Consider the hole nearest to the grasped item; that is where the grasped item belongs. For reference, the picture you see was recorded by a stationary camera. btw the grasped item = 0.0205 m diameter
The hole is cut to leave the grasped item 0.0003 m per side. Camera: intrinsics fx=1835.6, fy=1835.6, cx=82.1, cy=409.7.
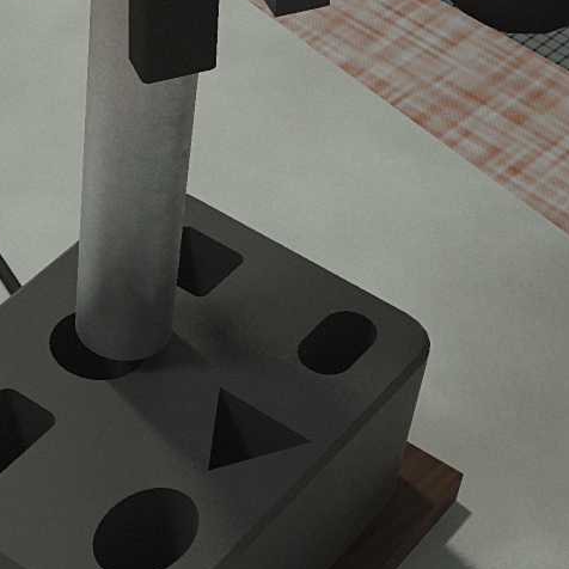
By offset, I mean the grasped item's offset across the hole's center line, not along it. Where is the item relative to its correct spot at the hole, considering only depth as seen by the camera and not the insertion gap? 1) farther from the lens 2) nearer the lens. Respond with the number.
1
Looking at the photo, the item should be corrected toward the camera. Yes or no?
Yes
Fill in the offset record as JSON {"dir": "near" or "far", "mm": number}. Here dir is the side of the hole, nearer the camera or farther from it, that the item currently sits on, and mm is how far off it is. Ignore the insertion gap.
{"dir": "far", "mm": 2.1}
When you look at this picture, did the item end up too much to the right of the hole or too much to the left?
right
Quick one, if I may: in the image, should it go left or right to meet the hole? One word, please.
left
